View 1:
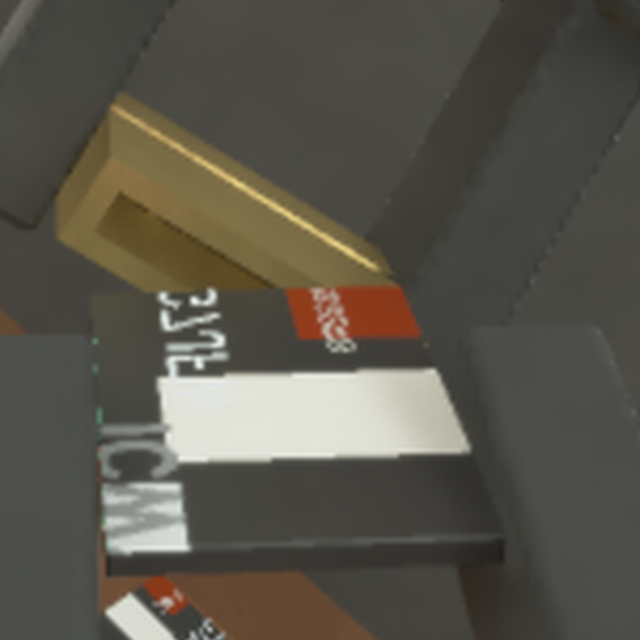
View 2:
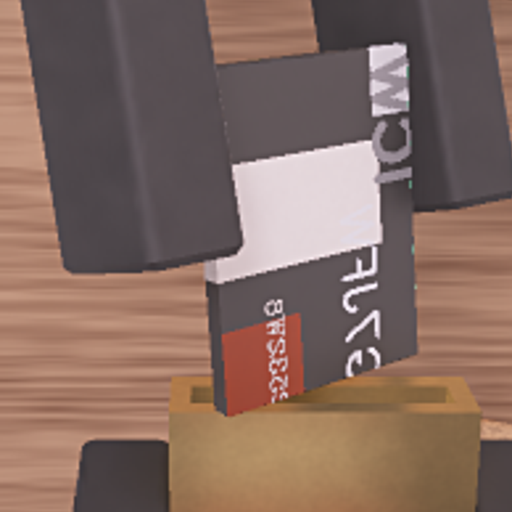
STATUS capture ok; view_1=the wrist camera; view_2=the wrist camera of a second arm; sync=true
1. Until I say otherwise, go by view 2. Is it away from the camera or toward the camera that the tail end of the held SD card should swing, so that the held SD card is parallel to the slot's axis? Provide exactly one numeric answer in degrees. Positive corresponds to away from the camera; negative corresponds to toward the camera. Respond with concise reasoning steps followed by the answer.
If it were straight, the held SD card would be seen about 65° from end-on
It's seen about 69° from end-on
Its tail end leans 69 - 65 = 4° away from the camera, so its leading end points toward the camera
Answer: -4

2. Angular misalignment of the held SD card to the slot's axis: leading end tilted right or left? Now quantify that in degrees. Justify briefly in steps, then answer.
Leading end at (321, 382)
30 mm back along its center line: (305, 75)
If it were straight, that would be at (331, 78)
The difference has a component of 26.3 px left
At about 10.9 px/mm, that's 26.3 / 10.9 = 2.4 mm
Its tail end leans asin(2.4 / 30) = 5° that way, so its leading end points right
Answer: right, 5 deg

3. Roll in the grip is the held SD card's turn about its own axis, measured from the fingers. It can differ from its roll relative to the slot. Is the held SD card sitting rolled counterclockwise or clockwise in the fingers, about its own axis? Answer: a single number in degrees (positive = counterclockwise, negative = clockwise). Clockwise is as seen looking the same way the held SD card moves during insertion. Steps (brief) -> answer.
Across its leading end, its midline runs from (221, 415) to (410, 352)
Square in the fingers, that would run from (221, 415) to (410, 352)
So it's rolled about 0°
Answer: 0

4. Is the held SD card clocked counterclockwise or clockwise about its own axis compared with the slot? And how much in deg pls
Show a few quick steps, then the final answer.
Across its leading end, its midline runs from (221, 415) to (410, 352)
Matched to the slot, that would run from (200, 390) to (444, 374)
So it's rolled about 33° counterclockwise
Answer: counterclockwise, 33 deg

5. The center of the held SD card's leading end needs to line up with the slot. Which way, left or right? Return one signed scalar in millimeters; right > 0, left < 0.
0.0
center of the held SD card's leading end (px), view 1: (245, 300)
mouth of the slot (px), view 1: (244, 294)
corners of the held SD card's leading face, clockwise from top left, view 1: (90, 293), (399, 284), (398, 308), (91, 317)
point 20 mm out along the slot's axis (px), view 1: (273, 409)
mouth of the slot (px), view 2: (321, 394)
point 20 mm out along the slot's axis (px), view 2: (327, 197)
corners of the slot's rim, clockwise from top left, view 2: (190, 385), (447, 385), (456, 402), (190, 402)
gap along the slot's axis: 1.2 mm
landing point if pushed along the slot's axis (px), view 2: (321, 394)
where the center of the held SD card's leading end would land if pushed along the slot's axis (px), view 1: (244, 294)
